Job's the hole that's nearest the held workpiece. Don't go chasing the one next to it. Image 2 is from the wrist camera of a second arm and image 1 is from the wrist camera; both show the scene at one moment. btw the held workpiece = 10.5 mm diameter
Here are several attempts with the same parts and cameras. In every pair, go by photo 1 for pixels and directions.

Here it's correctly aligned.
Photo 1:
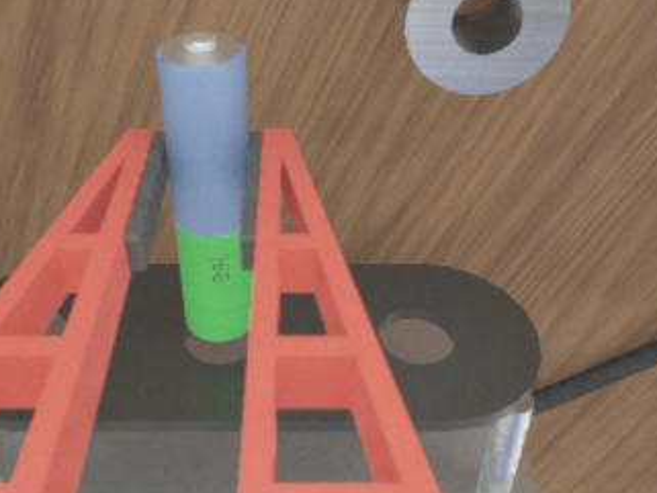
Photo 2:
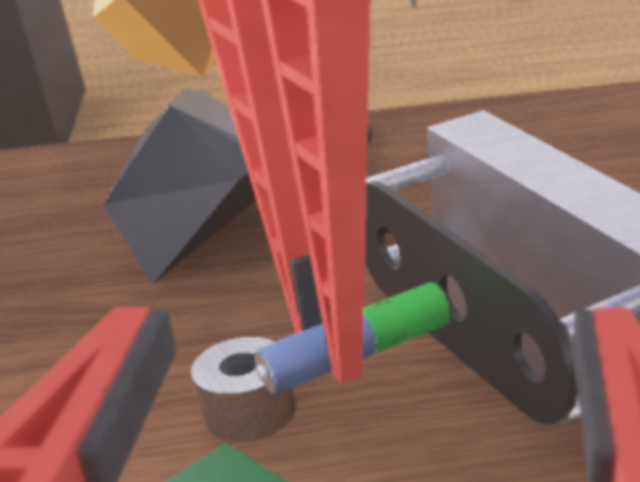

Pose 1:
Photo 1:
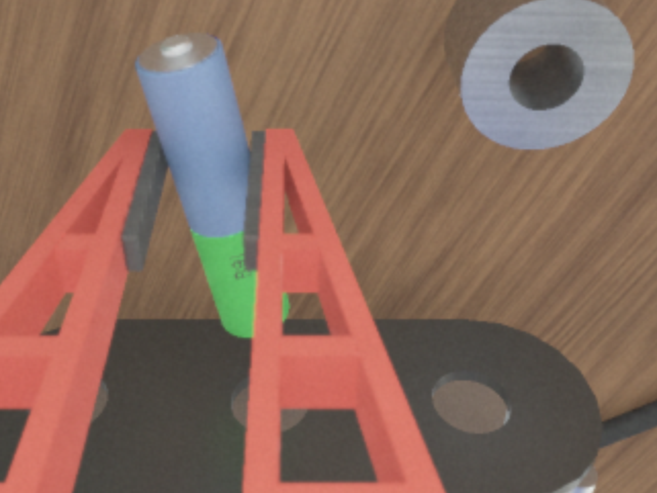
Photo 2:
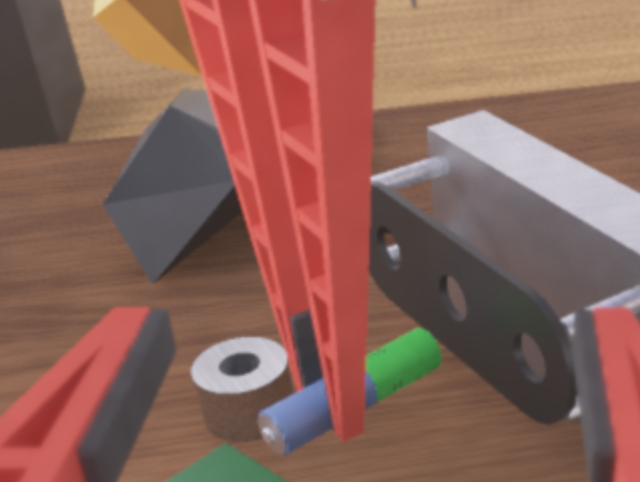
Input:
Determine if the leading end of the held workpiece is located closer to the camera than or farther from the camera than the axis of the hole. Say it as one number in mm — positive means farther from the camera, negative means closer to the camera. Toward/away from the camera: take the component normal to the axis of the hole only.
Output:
9.2

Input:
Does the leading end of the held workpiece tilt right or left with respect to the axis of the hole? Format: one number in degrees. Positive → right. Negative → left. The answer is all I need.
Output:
10

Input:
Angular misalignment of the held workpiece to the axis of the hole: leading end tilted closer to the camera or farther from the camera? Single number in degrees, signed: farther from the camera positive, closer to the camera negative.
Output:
0

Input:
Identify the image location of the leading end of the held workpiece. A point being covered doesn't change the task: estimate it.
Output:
(255, 312)

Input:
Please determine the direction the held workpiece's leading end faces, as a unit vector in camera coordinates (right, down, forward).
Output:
[0.18, 0.79, 0.58]
